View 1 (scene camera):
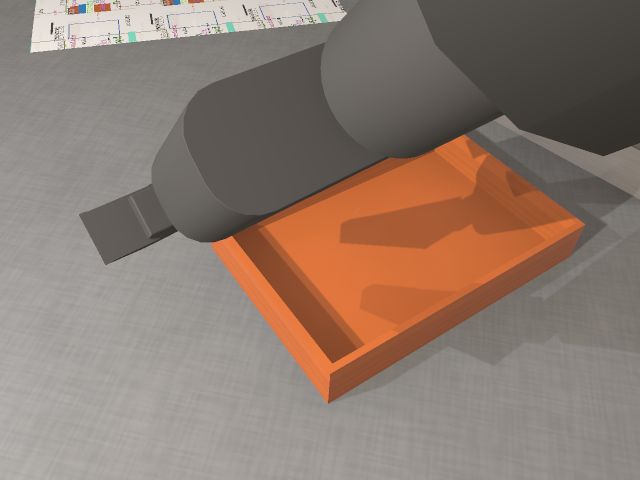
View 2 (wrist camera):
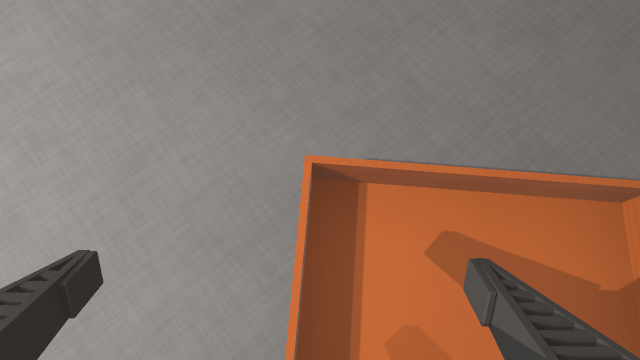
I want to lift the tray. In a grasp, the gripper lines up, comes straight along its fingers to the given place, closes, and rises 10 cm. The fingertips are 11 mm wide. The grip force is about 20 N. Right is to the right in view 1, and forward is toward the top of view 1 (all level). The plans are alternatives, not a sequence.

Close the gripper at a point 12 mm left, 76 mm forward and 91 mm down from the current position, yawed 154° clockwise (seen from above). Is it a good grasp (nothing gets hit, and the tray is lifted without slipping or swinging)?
No

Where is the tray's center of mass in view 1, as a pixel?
(392, 243)

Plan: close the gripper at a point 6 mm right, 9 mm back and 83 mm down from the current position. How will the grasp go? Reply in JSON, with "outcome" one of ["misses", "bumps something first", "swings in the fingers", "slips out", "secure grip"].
{"outcome": "secure grip"}
